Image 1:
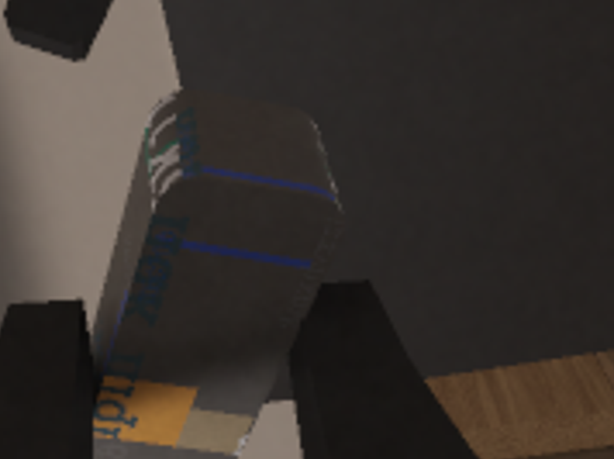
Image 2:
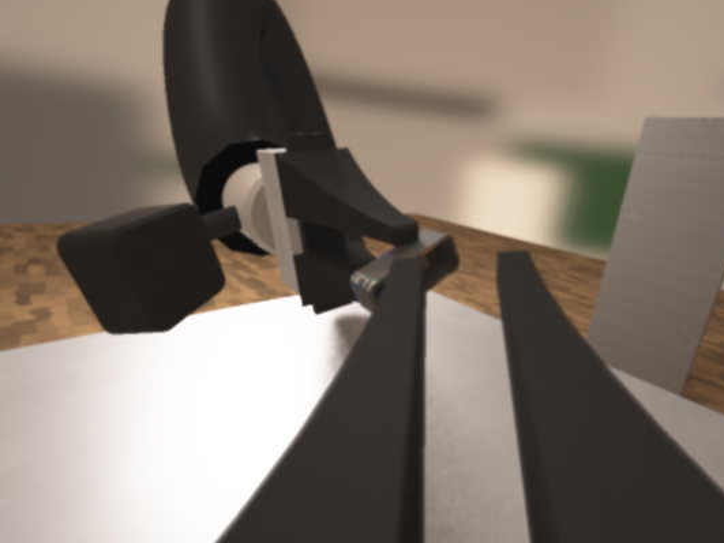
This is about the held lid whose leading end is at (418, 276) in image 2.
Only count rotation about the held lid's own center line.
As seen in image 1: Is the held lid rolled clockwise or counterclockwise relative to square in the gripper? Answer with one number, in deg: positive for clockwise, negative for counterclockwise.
17.6
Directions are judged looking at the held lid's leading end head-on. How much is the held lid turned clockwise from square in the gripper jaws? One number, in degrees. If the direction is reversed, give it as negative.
-17.6
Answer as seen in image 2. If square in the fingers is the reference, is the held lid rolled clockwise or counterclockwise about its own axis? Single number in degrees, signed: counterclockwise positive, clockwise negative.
17.6
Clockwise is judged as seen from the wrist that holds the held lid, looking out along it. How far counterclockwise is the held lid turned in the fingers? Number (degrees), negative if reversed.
-17.6
